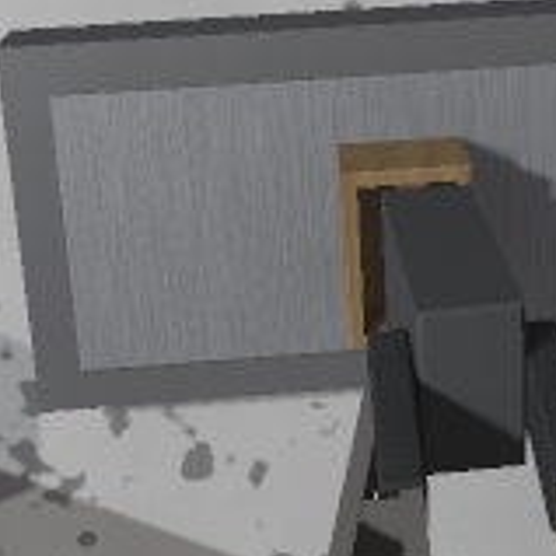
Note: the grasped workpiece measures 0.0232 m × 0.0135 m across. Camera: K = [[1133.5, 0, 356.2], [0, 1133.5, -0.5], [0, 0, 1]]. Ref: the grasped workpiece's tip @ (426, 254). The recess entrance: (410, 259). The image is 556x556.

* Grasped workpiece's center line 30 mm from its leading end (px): (462, 360)
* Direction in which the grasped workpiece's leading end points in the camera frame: [-0.10, -0.24, 0.96]
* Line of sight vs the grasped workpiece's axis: 28 degrees
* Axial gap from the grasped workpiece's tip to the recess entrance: 0.5 mm
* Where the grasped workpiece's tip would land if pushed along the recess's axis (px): (426, 253)
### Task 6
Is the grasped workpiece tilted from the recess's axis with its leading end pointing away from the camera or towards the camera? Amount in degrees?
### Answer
Towards, 1 degree
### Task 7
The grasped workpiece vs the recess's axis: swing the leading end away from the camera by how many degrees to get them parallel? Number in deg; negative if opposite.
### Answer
+1
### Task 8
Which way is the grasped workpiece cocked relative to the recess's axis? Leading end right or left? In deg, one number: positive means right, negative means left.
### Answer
-2
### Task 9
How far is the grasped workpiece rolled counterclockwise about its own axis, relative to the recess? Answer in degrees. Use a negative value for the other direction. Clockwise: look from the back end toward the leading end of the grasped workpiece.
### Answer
0
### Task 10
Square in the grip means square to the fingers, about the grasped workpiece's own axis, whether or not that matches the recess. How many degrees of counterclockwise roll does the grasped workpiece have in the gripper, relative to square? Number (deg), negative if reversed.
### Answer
0
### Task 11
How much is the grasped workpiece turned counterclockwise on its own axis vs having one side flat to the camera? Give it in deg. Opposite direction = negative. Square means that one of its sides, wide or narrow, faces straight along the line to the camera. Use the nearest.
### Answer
-16
